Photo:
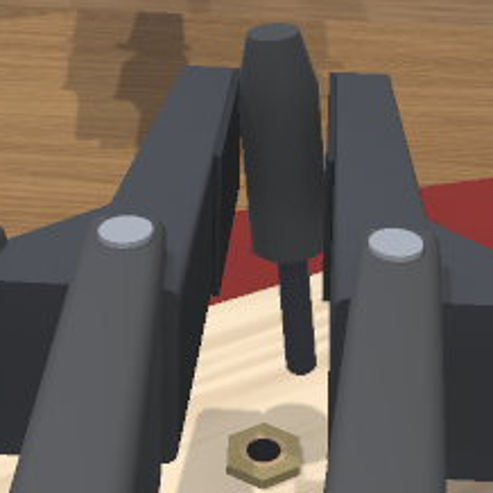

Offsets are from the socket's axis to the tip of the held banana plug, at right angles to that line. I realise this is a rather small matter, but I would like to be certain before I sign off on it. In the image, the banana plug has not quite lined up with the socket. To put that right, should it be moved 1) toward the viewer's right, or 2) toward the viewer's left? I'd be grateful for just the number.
2
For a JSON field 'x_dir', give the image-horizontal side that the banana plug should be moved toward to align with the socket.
left
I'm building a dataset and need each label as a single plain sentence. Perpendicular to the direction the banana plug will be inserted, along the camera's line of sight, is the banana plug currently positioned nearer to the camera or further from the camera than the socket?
It is positioned further from the camera.
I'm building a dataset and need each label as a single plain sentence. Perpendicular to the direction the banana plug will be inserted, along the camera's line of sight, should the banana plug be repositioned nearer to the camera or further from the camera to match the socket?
It should be repositioned nearer to the camera.
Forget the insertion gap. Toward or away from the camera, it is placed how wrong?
Too far away from the camera
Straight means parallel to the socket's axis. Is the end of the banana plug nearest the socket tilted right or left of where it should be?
right
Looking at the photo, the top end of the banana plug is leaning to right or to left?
left
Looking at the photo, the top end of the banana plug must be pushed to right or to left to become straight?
right
